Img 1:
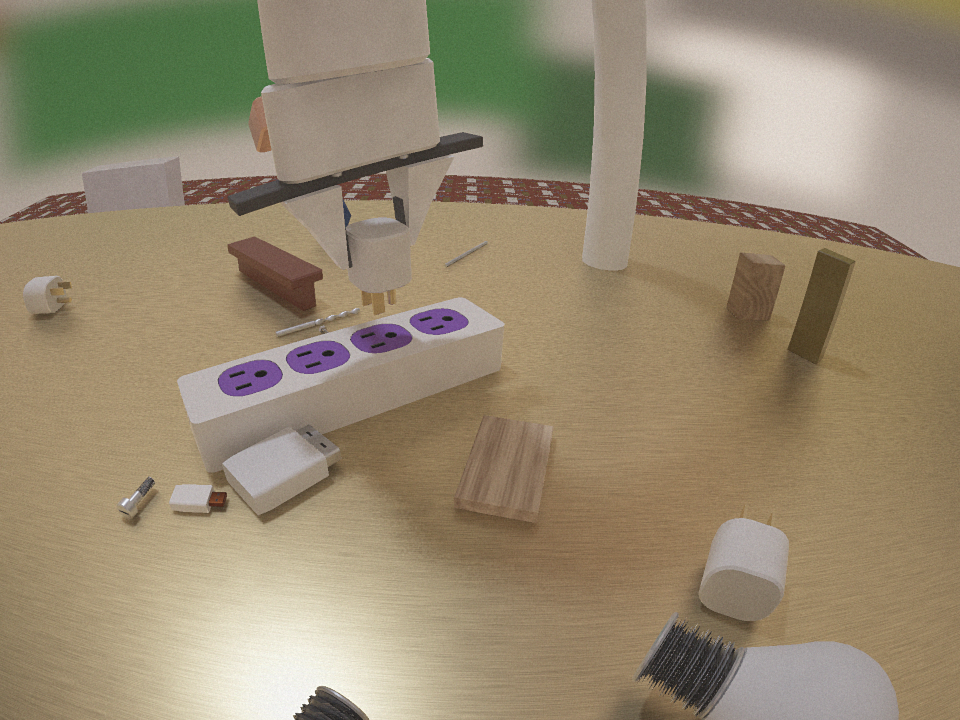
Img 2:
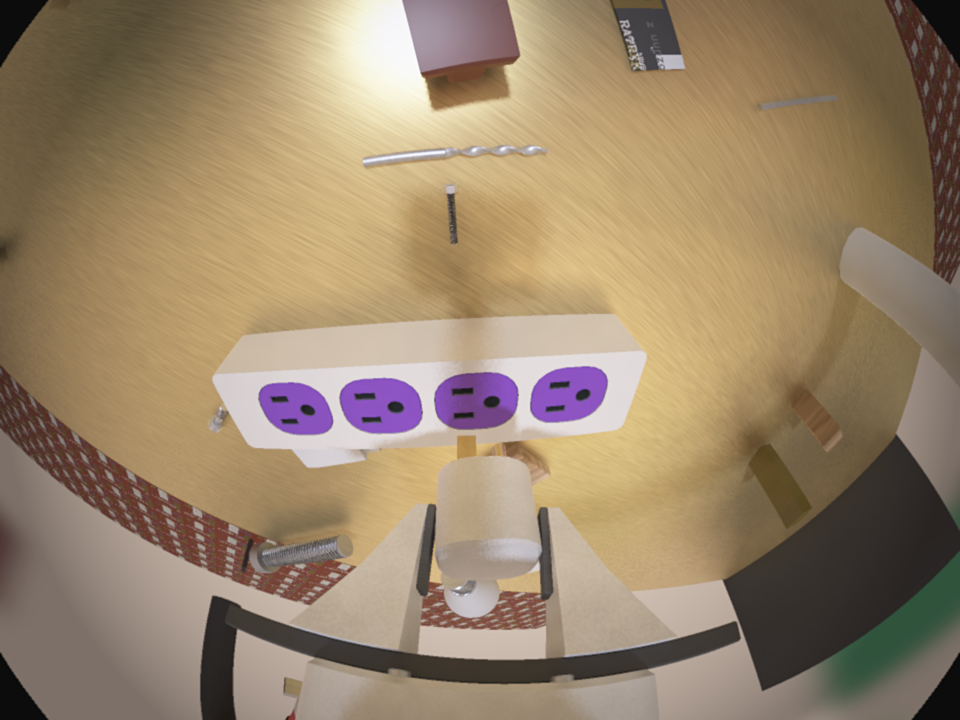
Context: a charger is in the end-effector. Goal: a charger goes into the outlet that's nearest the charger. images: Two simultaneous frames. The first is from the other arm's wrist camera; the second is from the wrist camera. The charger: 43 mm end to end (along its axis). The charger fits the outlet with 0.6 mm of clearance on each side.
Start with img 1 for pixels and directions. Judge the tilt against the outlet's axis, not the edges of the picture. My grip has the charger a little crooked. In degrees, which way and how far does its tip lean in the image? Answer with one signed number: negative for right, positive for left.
-2.7°
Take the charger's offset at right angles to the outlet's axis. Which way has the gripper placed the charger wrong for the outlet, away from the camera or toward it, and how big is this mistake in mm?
Toward the camera, 2.5 mm.
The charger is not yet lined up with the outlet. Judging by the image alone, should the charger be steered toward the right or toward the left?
Toward the left
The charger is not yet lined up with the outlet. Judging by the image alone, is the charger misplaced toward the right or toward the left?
Toward the right
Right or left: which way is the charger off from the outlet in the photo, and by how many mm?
Right, 1.2 mm
